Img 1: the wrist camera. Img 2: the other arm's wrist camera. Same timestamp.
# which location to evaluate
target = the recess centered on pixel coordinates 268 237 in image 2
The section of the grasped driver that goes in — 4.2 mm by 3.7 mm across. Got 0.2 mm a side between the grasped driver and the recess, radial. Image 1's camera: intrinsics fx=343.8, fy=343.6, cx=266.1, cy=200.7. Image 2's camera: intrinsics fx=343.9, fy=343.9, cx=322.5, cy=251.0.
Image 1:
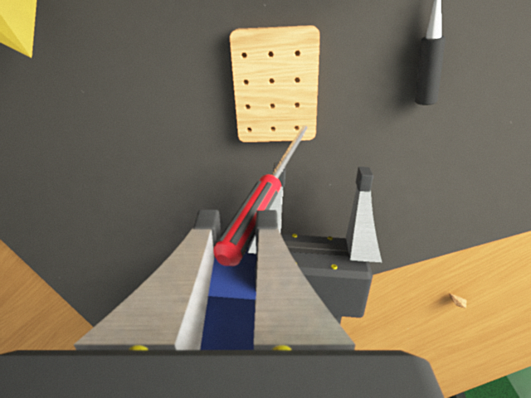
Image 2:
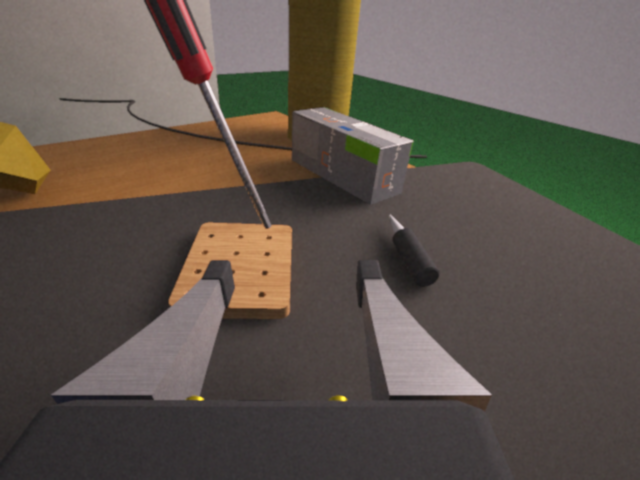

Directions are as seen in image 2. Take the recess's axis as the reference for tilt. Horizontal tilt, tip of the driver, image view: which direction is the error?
Right

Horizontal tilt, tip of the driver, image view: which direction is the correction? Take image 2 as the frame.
Left
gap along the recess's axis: 37 mm
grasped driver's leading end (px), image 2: [268, 227]

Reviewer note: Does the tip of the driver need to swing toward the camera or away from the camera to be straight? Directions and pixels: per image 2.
The tip needs to swing 2° toward the camera.

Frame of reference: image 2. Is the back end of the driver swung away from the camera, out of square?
No
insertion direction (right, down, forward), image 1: [0.00, -0.54, 0.84]
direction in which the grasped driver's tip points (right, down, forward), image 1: [0.33, -0.56, 0.76]

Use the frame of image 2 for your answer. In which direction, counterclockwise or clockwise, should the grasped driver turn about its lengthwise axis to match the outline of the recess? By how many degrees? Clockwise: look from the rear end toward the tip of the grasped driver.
Unclear from this view: somewhere between 18 deg clockwise and 21 deg counterclockwise. A closer look or another angle would help.
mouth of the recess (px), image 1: [297, 53]
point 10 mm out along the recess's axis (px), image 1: [298, 55]

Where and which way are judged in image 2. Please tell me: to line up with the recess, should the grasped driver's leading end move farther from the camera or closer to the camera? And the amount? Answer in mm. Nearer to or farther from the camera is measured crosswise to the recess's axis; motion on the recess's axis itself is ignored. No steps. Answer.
44 mm farther
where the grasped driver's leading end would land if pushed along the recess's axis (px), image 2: [269, 278]
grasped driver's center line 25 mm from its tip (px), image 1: [295, 142]
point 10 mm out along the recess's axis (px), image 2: [268, 225]
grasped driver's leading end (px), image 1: [304, 127]
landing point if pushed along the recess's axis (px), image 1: [300, 111]
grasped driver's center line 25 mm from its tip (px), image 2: [250, 187]

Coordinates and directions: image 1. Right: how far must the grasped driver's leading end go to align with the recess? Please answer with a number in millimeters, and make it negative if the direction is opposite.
-5

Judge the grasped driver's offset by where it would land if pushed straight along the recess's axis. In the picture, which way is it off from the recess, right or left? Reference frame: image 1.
right
